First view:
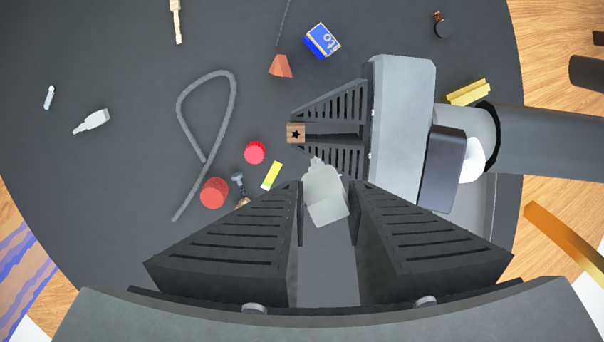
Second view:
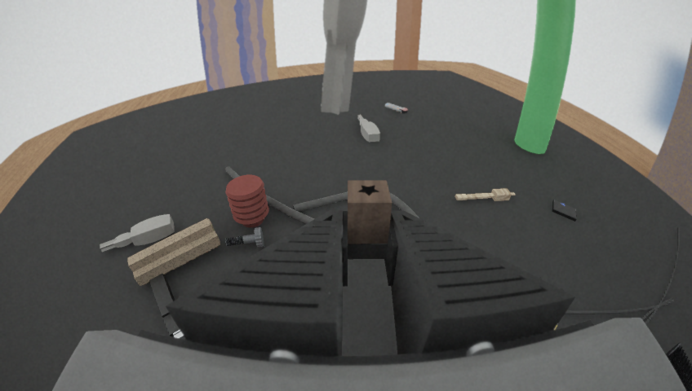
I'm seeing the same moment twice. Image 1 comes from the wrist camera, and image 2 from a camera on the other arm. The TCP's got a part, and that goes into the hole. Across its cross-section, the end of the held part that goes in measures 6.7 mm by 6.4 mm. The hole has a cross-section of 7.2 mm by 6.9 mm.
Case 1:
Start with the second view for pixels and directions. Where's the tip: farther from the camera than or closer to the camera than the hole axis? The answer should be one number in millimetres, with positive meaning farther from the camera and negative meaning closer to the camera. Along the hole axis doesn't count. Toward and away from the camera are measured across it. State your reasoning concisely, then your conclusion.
The second view: tip at (333, 110), hole at (368, 189)
The first view: tip at (315, 160), hole at (295, 134)
Let g be the gap along the axis, d the offset away from the second view's camera, and s the offset to the right in the second view
s ≈ -9.5 mm
In the second view it looks 18.1 mm out along the axis: 0.87 g + 0.5 d + 0.03 s = 18.1
In the first view it looks 14.5 mm across the axis (right is positive): -0.99 d - 0.12 s = 14.5
Solving: g = 28.9 mm, d = -13.5 mm
=> -13.5
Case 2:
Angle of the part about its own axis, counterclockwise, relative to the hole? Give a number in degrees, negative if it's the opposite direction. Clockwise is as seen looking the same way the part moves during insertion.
23
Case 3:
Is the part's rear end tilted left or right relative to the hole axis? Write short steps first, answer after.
Tip at (333, 110)
20 mm back along its center line: (341, 24)
If it were straight, that would be at (332, 23)
The difference has a component of 9.9 px right
At about 4.71 px/mm, that's 9.9 / 4.71 = 2.1 mm
Its rear end leans asin(2.1 / 20) = 6° that way, so its tip points left
=> Right
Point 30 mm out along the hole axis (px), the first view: (294, 146)
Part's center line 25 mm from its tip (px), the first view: (318, 171)
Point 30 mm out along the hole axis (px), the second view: (371, 95)
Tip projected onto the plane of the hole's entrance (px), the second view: (336, 214)
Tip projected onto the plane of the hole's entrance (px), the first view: (313, 146)
